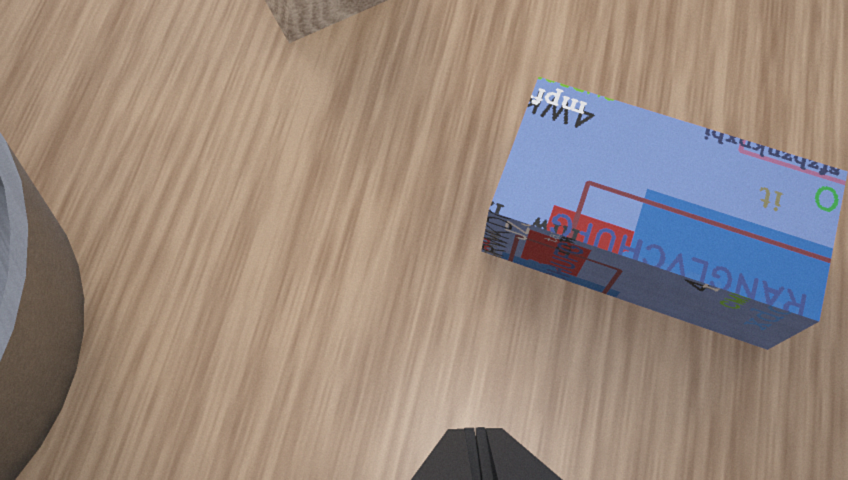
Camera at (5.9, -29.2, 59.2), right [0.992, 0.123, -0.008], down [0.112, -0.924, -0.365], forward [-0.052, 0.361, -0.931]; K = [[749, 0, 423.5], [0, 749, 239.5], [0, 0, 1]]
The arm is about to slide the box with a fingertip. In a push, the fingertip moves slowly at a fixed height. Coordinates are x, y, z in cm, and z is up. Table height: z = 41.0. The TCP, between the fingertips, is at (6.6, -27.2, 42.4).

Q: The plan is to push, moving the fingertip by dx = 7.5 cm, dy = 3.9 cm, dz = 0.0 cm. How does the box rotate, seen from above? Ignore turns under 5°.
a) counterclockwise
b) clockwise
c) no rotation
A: a
